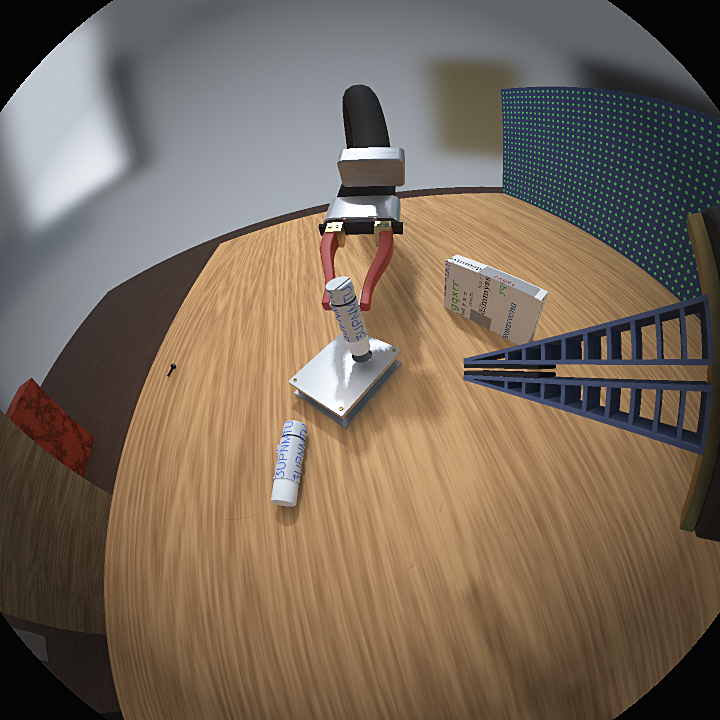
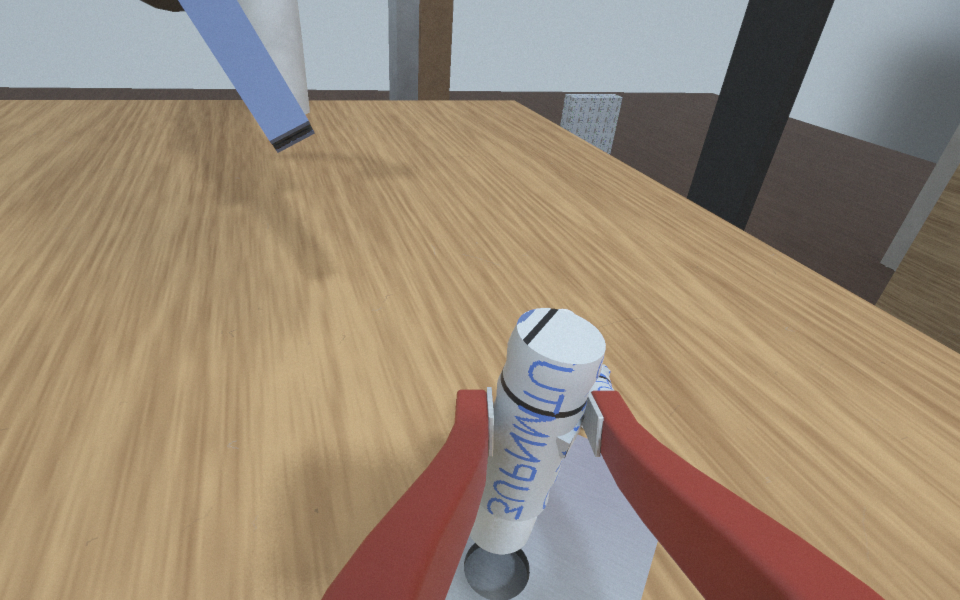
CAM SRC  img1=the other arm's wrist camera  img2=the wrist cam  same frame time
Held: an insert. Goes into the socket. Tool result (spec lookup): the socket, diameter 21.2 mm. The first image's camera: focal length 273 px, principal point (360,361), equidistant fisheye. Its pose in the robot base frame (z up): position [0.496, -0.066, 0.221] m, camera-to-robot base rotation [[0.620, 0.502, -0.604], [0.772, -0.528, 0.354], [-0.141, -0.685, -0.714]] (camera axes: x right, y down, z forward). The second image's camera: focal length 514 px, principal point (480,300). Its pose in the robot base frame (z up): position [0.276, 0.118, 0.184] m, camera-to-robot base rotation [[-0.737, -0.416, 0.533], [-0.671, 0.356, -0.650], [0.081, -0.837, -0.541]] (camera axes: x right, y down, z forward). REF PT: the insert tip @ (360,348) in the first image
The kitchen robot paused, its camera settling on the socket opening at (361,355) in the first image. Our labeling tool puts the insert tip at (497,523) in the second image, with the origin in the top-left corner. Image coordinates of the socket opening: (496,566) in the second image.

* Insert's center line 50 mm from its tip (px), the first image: (346,307)
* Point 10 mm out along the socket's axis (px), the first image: (360,348)
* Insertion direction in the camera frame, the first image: [0.14, 0.69, 0.71]
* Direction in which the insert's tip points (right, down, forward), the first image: [0.24, 0.68, 0.69]
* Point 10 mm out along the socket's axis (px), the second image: (500,548)
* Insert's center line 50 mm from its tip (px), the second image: (535,409)
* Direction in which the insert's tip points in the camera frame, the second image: [-0.18, 0.83, 0.53]
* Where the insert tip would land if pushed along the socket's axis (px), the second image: (492,550)
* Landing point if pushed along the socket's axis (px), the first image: (362,358)
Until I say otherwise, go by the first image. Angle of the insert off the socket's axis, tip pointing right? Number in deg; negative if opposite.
6
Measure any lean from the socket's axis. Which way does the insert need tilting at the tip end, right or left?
Left
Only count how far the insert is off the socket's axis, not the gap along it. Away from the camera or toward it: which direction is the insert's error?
Toward the camera.
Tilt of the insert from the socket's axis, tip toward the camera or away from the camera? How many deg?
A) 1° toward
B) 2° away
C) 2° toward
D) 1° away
C
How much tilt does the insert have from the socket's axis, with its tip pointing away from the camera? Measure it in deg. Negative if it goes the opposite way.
-2
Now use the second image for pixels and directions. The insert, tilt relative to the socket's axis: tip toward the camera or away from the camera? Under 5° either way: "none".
none
